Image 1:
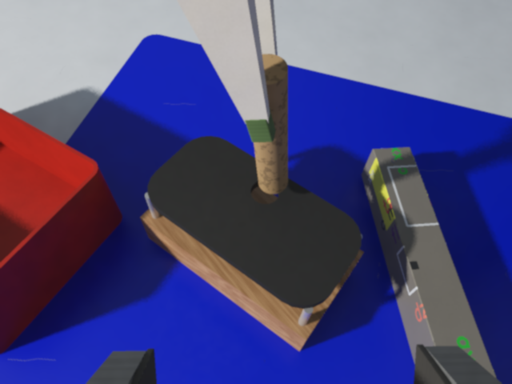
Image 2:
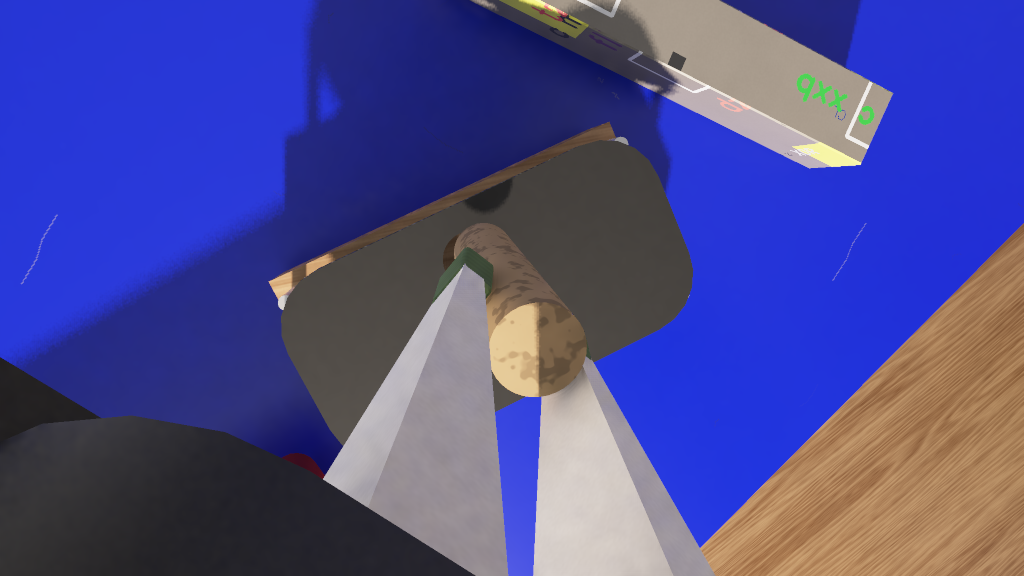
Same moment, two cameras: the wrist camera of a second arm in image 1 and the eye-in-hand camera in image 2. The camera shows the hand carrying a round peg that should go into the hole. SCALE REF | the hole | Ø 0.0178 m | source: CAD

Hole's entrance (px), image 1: (265, 191)
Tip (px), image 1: (273, 181)
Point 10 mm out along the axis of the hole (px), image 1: (265, 182)
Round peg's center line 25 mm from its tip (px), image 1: (271, 157)
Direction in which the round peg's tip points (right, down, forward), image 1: [0.07, 0.48, 0.88]
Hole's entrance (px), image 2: (471, 259)
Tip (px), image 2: (483, 252)
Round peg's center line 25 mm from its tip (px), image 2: (493, 270)
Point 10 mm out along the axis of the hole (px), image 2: (474, 262)
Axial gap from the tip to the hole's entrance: 12.3 mm
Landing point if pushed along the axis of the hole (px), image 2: (478, 248)
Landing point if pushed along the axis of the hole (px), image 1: (271, 192)
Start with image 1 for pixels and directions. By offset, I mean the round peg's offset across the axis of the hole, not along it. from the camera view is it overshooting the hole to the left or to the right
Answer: to the right
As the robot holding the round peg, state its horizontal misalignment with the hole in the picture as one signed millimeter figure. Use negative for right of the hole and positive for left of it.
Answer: -4.2 mm
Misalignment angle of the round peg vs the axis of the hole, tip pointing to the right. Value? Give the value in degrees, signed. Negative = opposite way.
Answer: +6
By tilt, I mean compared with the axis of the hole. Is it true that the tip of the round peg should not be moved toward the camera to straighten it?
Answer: No
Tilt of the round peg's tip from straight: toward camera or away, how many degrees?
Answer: Away, 4°
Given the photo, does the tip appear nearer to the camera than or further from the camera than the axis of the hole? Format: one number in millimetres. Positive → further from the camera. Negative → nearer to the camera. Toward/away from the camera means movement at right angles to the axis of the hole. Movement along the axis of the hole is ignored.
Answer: -0.1
